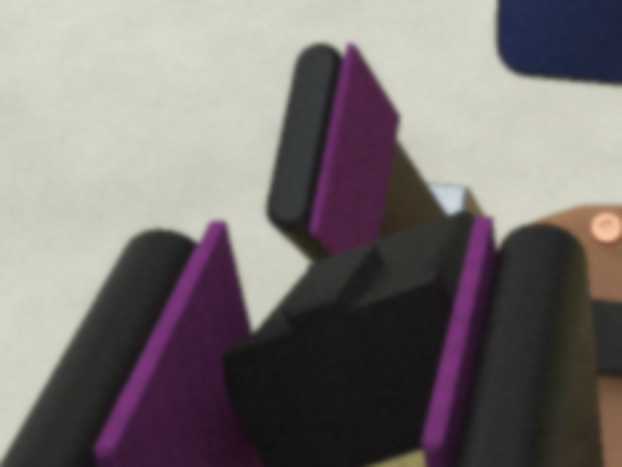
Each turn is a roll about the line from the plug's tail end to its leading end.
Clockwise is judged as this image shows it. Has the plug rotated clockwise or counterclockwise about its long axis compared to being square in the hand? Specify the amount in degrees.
Counterclockwise, 19°
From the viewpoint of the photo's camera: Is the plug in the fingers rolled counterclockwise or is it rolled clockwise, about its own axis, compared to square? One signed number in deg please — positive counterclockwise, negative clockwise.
19
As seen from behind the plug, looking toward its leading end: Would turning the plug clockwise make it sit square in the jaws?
Yes
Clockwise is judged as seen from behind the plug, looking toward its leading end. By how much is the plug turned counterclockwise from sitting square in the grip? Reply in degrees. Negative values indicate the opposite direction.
19
